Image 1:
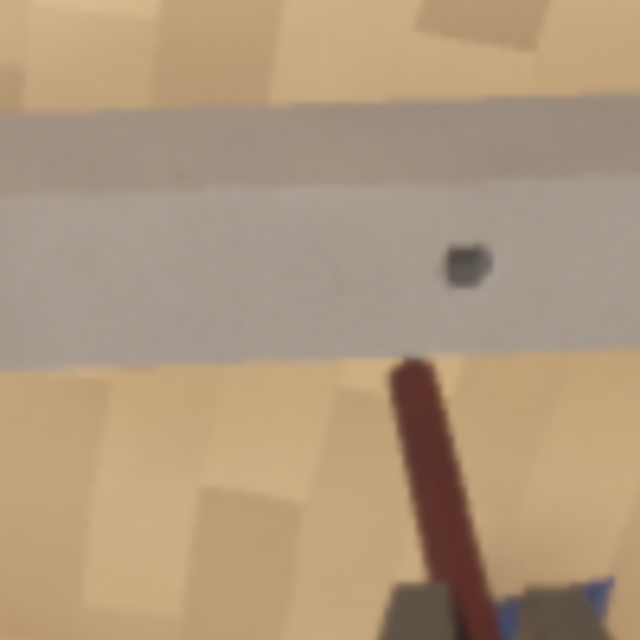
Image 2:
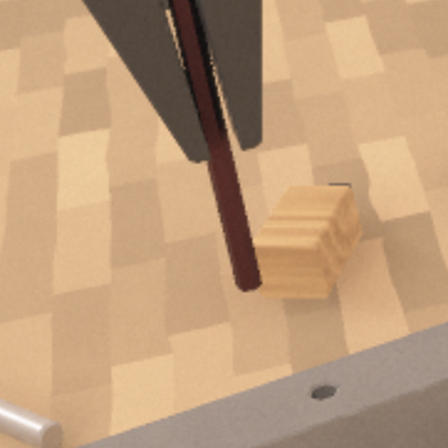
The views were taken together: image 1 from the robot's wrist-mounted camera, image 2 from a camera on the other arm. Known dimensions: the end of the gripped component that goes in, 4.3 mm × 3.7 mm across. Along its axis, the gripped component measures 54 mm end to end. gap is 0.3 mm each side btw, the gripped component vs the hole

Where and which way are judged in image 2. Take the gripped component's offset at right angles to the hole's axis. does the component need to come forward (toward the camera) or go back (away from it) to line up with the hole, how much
forward, 3 mm
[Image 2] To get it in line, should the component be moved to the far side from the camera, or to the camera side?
To the camera side, 3 mm.
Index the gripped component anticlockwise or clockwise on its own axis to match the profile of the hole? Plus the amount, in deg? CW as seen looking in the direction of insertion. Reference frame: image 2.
Can't tell exactly from this view: probably between 9° anticlockwise and 44° anticlockwise. A closer look or another angle would help.
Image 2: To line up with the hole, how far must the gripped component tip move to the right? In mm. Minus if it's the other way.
7
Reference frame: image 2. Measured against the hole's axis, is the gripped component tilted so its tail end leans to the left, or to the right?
Right
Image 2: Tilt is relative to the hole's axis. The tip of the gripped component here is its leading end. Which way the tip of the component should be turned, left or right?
It should be turned to the right.
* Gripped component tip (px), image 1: [412, 377]
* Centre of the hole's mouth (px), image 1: [467, 269]
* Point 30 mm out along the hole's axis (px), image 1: [514, 483]
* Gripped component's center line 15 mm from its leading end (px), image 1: [441, 505]
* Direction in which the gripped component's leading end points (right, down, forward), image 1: [-0.08, -0.57, 0.82]
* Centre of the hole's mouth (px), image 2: [323, 390]
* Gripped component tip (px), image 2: [249, 286]
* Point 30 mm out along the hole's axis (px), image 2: [283, 241]
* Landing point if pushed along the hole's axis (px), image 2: [280, 392]
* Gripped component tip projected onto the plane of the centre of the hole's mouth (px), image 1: [391, 233]
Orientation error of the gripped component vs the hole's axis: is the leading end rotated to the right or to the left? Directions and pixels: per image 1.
Left
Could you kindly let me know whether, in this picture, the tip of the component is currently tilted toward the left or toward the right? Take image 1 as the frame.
The tip is tilted toward the left.
